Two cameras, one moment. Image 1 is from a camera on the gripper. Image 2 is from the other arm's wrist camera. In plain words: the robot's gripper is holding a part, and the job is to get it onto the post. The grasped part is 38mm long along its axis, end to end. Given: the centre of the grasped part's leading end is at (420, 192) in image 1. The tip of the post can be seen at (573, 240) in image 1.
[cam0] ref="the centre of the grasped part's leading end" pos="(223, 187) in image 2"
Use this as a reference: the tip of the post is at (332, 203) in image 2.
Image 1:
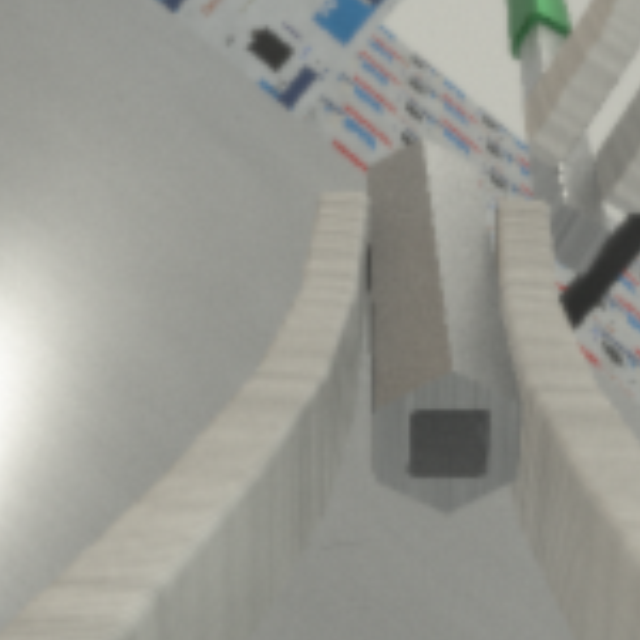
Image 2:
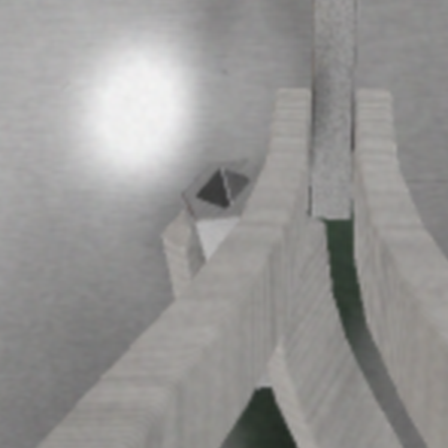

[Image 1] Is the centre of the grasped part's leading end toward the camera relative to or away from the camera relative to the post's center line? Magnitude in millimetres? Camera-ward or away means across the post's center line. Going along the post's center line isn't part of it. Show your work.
Image 1: leading end at (420, 192), post at (573, 240)
Image 2: leading end at (223, 187), post at (332, 203)
Let g be the gap along the axis, d the offset away from image 1's camera, and s the offset to the right in image 1
s ≈ -17.1 mm
In image 1 it looks -7.1 mm out along the axis: 0.43 g + 0.89 d + 0.12 s = -7.1
In image 2 it looks -2.0 mm out along the axis: 0.75 g - 0.55 d + 0.38 s = -2.0
Solving: g = 1.4 mm, d = -6.3 mm
Final answer: toward, 6.3 mm
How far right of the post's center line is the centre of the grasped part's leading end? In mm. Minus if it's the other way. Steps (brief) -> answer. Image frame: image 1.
Leading end at (420, 192), post at (573, 240)
Gap along the axis ≈ 1.3 mm
Pushed straight on, it lands at (421, 188)
Its miss has a component of 151.0 px left
Scale that way ≈ 8.81 px/mm
Offset = 151.0 / 8.81 = 17.1 mm
Final answer: -17.1
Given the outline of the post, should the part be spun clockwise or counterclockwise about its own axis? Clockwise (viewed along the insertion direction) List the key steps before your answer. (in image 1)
Across its leading end, its midline runs from (366, 193) to (474, 192)
Matched to the post, that would run from (372, 170) to (467, 214)
So it's rolled about 28° counterclockwise
Final answer: clockwise
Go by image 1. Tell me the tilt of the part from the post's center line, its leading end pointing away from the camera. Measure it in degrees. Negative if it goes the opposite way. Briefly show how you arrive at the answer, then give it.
If it were straight, the part would be seen about 24° from end-on
It's seen about 32° from end-on
Its rear end leans 32 - 24 = 8° away from the camera, so its leading end points toward the camera
Final answer: -8
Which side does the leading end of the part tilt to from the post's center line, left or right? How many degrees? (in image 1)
left, 6 degrees
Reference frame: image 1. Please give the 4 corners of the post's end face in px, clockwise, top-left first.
(563, 203), (611, 231), (583, 277), (535, 249)
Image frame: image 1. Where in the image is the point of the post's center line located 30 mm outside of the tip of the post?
(597, 393)
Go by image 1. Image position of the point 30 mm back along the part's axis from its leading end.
(442, 379)
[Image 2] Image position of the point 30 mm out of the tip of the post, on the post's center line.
(329, 352)
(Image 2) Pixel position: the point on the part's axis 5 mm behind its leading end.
(229, 211)
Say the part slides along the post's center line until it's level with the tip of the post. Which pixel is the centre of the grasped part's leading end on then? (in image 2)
(223, 181)
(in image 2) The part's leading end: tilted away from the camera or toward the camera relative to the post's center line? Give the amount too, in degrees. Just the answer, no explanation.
toward, 3 degrees
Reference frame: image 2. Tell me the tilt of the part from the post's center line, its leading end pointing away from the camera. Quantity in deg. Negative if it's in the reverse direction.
-3
